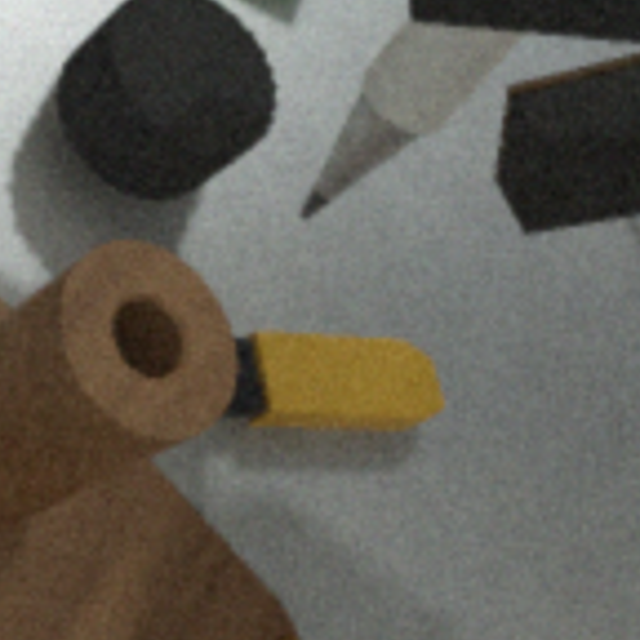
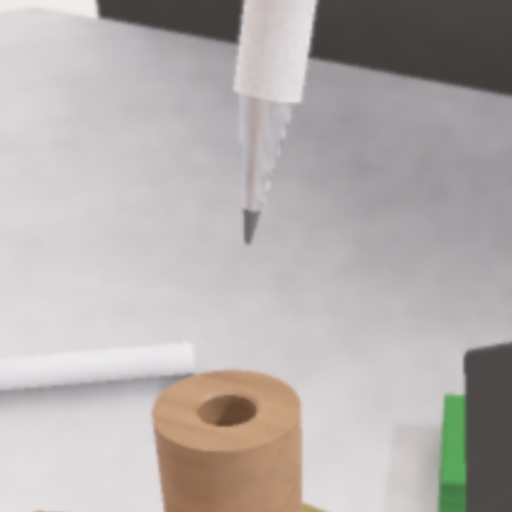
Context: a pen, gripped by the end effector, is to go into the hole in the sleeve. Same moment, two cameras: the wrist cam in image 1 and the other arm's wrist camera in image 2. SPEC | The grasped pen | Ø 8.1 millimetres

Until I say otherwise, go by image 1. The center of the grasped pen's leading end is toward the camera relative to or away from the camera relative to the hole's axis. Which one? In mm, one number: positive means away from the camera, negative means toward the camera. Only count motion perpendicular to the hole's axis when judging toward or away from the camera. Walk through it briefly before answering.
Image 1: leading end at (303, 216), hole at (150, 336)
Image 2: leading end at (247, 243), hole at (227, 407)
Let g be the gap along the axis, d the offset away from image 1's camera, and s the offset downward in image 1
s ≈ -2.0 mm
In image 1 it looks 19.0 mm out along the axis: 0.6 g + 0.8 d + 0.01 s = 19.0
In image 2 it looks 21.3 mm out along the axis: 0.84 g - 0.39 d - 0.39 s = 21.3
Solving: g = 26.3 mm, d = 4.0 mm
So: 4.0
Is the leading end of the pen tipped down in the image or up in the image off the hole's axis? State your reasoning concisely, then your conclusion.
Leading end at (303, 216)
20 mm back along its center line: (411, 88)
If it were straight, that would be at (438, 129)
The difference has a component of 49.6 px up in the image
At about 11.88 px/mm, that's 49.6 / 11.88 = 4.2 mm
Its rear end leans asin(4.2 / 20) = 12° that way, so its leading end points down in the image
So: Down
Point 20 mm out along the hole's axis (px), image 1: (253, 272)
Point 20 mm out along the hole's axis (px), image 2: (218, 284)
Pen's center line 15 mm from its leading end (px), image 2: (263, 125)
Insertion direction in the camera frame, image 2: [-0.02, 0.82, 0.58]
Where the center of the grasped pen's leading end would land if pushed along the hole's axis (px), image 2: (255, 411)
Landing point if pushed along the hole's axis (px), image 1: (163, 305)
